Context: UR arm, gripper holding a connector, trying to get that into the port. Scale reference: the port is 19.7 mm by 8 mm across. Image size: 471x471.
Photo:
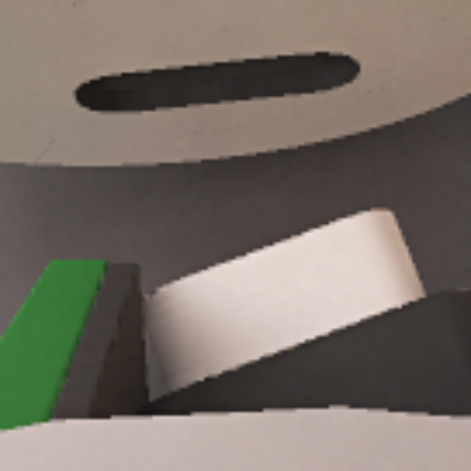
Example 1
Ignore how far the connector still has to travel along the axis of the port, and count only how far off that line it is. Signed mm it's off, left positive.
-2.3 mm
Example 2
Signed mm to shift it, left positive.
2.3 mm
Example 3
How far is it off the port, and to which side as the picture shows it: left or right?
2.3 mm to the right
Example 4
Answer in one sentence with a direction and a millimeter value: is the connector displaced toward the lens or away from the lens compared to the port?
It is displaced 6.9 mm away from the lens.
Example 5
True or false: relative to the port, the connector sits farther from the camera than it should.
True
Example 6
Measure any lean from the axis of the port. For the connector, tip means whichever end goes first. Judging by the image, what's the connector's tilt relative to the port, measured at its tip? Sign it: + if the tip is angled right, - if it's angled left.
-15°
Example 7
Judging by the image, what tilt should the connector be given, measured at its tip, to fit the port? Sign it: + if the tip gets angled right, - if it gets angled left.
15°
